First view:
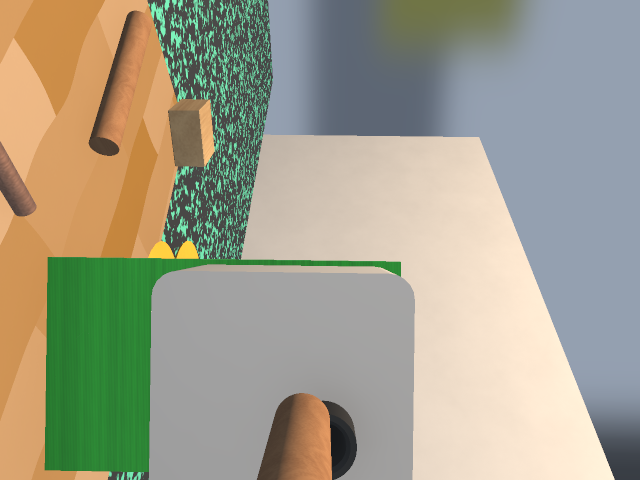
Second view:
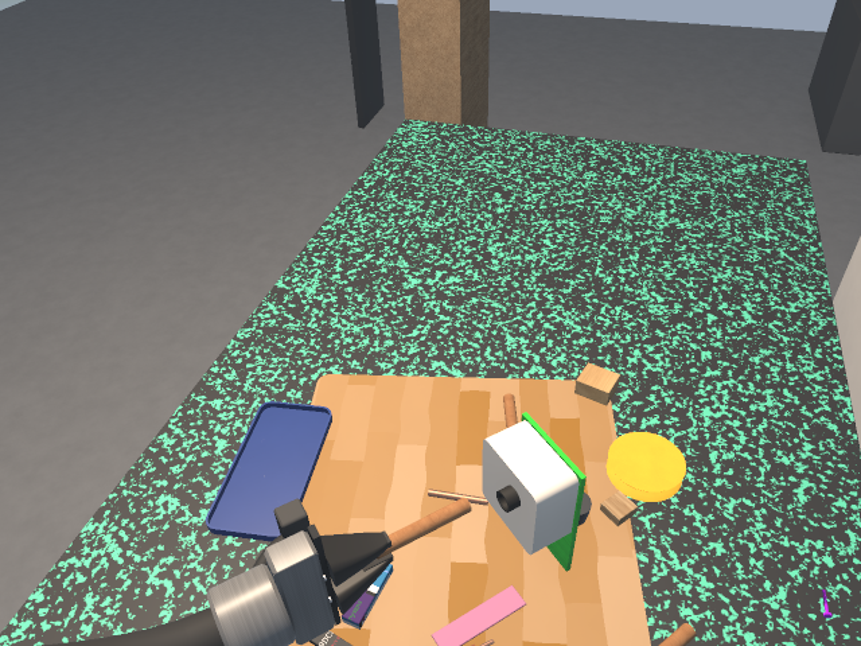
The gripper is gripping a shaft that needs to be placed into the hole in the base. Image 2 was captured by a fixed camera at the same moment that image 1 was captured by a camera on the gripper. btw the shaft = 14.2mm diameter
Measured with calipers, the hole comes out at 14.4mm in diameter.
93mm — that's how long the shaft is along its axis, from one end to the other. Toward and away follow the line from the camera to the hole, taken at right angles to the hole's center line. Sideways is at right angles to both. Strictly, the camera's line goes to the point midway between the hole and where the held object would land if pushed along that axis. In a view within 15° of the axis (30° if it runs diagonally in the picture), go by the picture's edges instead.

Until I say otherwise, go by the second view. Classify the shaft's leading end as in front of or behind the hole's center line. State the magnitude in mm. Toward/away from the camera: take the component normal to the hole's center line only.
Behind, 13.5 mm

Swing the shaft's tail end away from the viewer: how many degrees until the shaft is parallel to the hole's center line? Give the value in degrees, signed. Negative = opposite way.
0

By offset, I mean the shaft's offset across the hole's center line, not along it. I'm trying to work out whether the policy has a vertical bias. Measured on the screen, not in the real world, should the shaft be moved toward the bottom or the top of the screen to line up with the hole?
Bottom

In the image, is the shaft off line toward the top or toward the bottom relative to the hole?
Toward the top
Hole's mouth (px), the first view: (322, 447)
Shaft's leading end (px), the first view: (302, 420)
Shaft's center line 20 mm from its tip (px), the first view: (298, 453)
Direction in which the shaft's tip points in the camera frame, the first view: [0.01, 0.00, 1.00]
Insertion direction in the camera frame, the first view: [0.01, 0.00, 1.00]
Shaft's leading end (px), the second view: (467, 504)
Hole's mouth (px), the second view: (502, 501)
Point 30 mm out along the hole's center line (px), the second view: (474, 516)
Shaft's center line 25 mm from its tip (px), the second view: (443, 516)
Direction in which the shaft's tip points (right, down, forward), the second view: [0.86, -0.34, 0.37]
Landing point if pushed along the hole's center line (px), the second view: (491, 491)
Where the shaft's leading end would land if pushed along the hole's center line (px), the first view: (305, 390)
